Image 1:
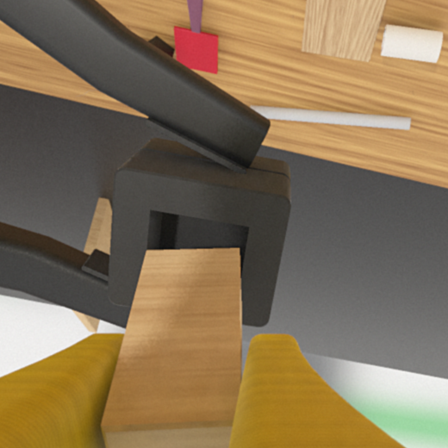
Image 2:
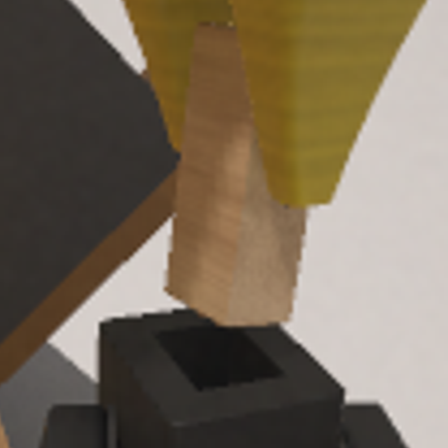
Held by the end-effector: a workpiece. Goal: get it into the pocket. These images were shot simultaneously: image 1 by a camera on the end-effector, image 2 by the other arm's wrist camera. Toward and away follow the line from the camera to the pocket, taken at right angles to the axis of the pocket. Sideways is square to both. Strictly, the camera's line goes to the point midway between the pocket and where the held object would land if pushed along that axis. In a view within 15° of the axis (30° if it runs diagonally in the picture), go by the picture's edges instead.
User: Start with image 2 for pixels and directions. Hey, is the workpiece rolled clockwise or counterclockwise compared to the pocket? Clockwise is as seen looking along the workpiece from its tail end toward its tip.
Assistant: Counterclockwise

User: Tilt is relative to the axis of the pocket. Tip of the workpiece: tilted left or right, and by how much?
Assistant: Left by 4.2°

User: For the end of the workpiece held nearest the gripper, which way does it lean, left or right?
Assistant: right

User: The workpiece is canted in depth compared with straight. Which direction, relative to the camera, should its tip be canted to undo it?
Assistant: Away from the camera

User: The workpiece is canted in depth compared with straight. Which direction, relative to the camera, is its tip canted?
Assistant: Toward the camera

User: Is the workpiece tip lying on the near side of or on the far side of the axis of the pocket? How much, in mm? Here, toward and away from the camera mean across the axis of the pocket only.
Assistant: 2 mm to the far side
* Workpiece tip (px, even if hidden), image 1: [195, 276]
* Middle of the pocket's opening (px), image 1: [195, 253]
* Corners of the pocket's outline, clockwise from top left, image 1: [150, 209], [249, 226], [238, 294], [144, 278]
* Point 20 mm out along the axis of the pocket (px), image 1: [176, 304]
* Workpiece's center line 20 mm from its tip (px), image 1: [187, 352]
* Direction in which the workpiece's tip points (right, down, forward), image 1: [-0.07, -0.55, 0.83]
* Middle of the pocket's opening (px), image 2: [216, 353]
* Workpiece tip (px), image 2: [225, 309]
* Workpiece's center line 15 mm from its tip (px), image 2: [240, 204]
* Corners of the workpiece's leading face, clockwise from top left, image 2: [168, 295], [225, 291], [284, 323], [225, 329]
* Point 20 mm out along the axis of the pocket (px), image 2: [225, 220]
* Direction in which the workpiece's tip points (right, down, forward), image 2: [-0.09, 0.93, 0.37]
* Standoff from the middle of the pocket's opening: 6 mm
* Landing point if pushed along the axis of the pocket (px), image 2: [223, 348]
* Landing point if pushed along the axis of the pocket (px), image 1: [200, 261]
